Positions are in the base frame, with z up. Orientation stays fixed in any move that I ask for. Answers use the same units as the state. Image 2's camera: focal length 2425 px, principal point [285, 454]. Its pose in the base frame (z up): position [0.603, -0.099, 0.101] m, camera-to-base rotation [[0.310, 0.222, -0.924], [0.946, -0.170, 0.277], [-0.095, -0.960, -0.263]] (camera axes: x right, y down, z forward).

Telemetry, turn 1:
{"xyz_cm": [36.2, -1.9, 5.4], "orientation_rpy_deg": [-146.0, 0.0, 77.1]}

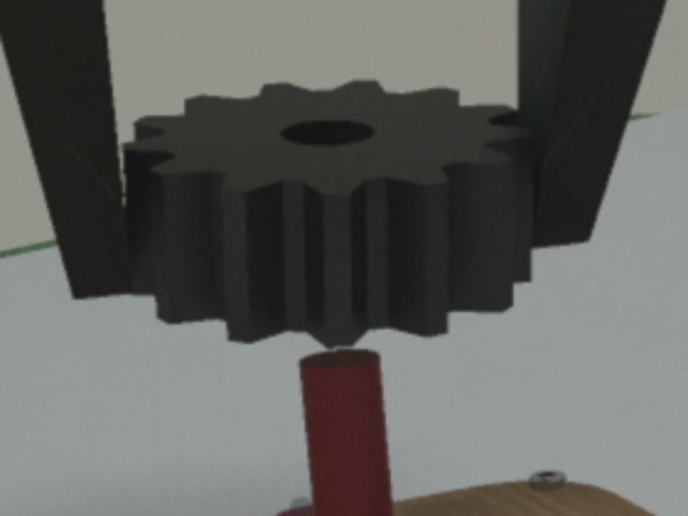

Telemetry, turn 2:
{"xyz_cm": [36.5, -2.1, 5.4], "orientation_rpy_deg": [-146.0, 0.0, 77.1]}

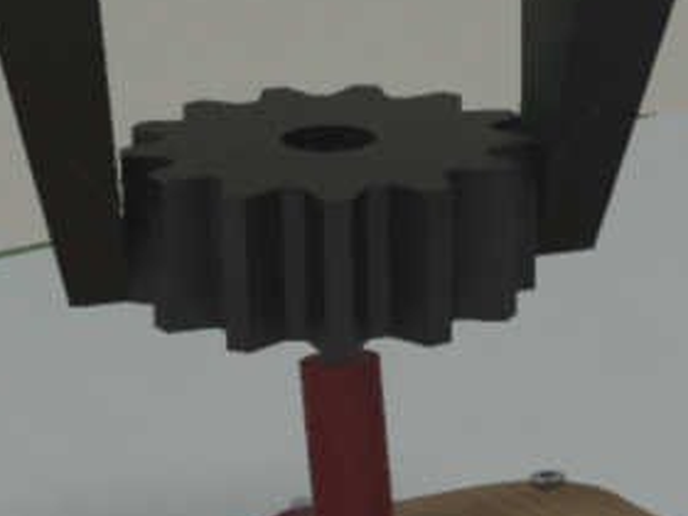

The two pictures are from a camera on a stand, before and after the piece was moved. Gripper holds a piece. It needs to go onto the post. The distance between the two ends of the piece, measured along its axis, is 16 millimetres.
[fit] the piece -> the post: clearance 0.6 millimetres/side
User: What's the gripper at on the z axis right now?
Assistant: 5.4 cm

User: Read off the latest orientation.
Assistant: [-146.0, 0.0, 77.1]

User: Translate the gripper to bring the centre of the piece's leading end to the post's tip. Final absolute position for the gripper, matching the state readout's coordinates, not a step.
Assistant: [36.6, -2.1, 4.6]

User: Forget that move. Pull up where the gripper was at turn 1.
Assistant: [36.2, -1.9, 5.4]
